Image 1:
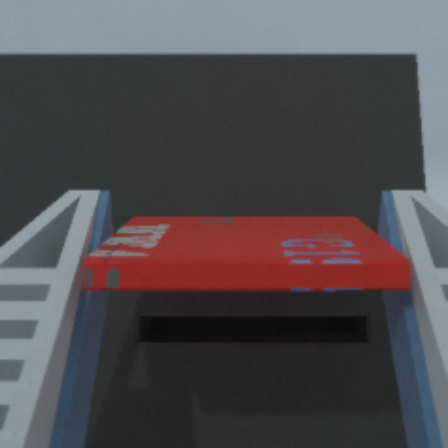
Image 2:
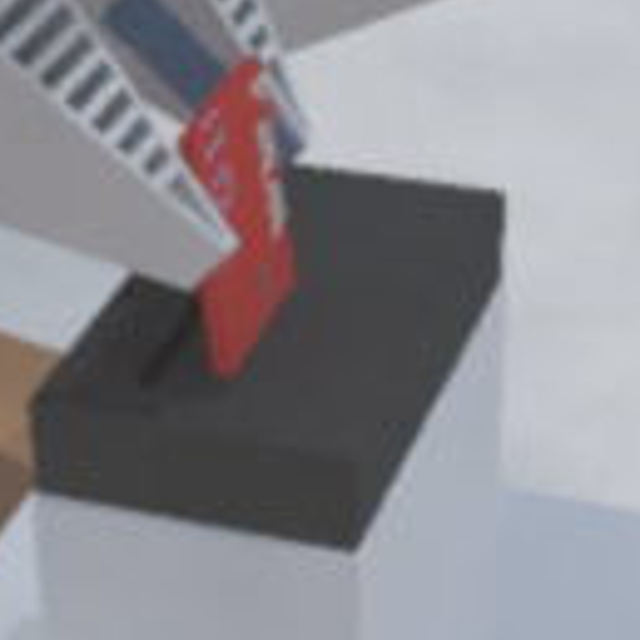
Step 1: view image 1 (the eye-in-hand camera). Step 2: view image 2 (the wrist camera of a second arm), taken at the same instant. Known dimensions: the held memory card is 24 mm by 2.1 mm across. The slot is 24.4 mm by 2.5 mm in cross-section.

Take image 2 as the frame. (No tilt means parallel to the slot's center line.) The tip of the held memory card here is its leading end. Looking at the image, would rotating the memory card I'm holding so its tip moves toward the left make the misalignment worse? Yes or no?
No
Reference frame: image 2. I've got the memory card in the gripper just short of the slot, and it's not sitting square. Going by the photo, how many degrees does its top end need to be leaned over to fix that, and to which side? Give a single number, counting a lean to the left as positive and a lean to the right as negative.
-7°
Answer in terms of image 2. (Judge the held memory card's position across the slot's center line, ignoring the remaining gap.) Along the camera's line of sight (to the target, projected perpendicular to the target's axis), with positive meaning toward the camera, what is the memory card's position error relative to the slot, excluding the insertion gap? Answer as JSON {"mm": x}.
{"mm": 3}
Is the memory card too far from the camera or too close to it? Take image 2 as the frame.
Too close to the camera, by 3 mm.
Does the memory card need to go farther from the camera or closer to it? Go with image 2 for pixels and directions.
Farther from the camera, by 3 mm.
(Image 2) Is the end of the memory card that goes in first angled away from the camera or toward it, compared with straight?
toward
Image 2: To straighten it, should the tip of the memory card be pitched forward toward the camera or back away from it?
The tip should be pitched back away from the camera.
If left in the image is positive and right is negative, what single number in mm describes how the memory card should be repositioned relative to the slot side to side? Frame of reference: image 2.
+10 mm
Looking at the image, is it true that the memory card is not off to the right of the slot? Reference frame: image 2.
No
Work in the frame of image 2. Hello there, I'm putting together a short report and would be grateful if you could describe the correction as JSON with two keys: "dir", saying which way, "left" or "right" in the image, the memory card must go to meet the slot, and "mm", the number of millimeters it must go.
{"dir": "left", "mm": 10}
